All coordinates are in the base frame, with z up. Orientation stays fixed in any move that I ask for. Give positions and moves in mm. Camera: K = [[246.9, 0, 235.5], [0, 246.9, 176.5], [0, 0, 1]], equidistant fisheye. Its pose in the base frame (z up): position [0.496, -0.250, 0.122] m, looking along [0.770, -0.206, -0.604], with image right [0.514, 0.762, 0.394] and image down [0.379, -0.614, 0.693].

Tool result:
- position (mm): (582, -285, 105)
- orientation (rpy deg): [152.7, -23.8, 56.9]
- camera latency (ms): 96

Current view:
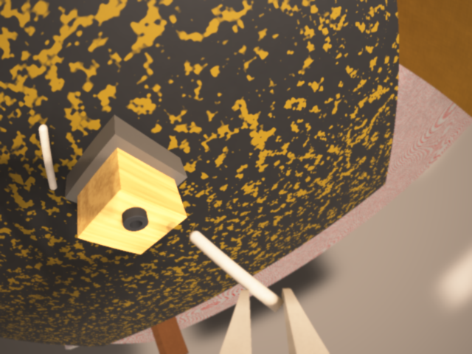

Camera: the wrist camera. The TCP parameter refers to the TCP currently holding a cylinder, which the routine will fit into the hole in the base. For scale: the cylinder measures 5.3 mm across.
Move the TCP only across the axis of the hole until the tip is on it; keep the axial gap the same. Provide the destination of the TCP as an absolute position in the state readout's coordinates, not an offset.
(573, -307, 105)
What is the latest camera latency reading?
96 ms
